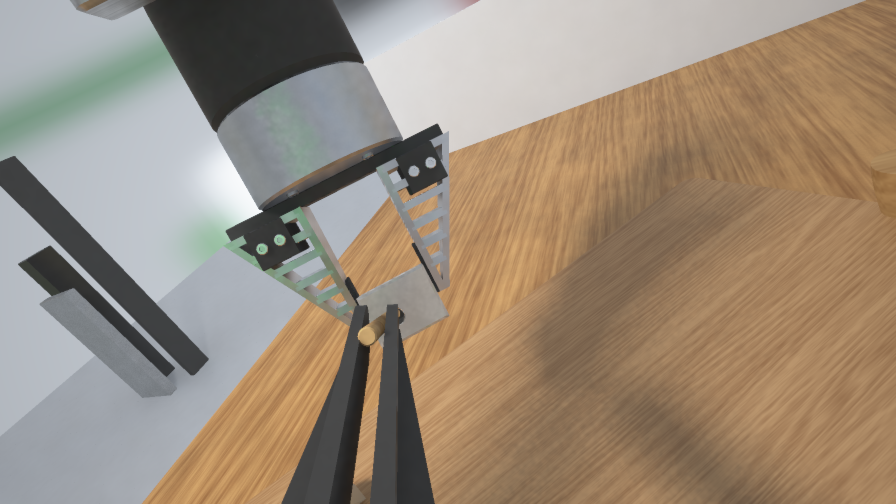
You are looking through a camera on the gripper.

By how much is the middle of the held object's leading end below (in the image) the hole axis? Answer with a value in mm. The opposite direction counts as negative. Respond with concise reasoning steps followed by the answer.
Tip at [394, 313], hole at [396, 316]
Gap along the axis ≈ 2.9 mm
Pushed straight in, it lands at [394, 312]
Its miss has a component of 4.0 px toward the top of the picture
Scale that way ≈ 2.3 px/mm
Offset = 4.0 / 2.3 = 1.7 mm
Final answer: -1.7

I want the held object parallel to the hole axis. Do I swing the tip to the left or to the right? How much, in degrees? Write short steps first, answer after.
Tip at [394, 313]
50 mm back along its center line: [377, 327]
If it were straight, that would be at [389, 332]
The difference has a component of 11.1 px to the left
At about 3.16 px/mm, that's 11.1 / 3.16 = 3.5 mm
Its rear end leans asin(3.5 / 50) = 4° that way, so its tip points to the right
Final answer: left, 4 degrees

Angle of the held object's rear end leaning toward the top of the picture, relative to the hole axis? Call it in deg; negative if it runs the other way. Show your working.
Tip at [394, 313]
50 mm back along its center line: [377, 327]
If it were straight, that would be at [389, 332]
The difference has a component of 5.3 px toward the top of the picture
At about 3.14 px/mm, that's 5.3 / 3.14 = 1.7 mm
Its rear end leans asin(1.7 / 50) = 2° that way, so its tip points toward the bottom of the picture
Final answer: 2

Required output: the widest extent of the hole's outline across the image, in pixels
17 px

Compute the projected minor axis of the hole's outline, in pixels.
16 px

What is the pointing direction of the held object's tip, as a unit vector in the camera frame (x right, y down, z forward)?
[0.00, 0.05, 1.00]

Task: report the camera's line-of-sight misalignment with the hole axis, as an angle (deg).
7 degrees

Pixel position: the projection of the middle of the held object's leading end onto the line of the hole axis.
[396, 317]
